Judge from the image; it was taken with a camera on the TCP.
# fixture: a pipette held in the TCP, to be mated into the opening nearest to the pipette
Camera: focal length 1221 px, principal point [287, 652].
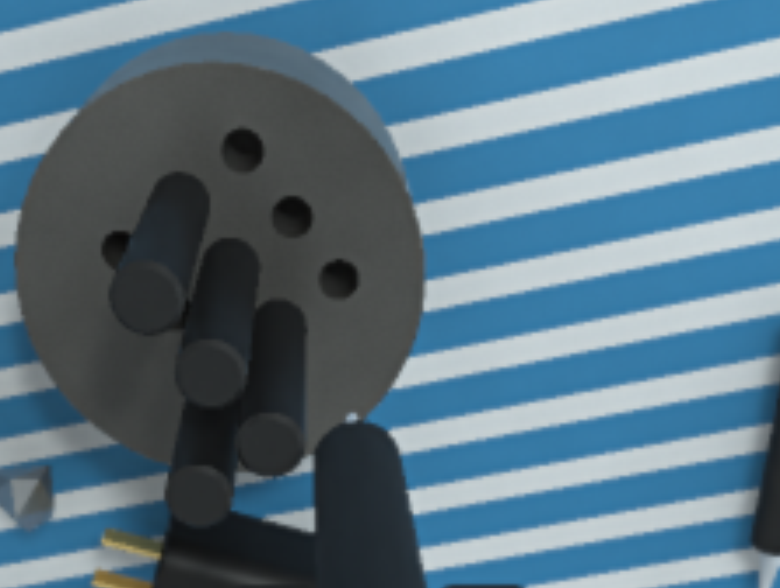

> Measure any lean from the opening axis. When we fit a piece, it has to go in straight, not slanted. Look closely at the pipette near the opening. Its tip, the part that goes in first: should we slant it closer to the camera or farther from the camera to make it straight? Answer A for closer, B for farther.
A
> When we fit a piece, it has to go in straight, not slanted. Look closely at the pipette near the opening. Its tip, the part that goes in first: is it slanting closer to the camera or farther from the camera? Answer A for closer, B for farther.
B
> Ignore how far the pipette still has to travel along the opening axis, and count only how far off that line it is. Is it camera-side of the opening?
Yes.
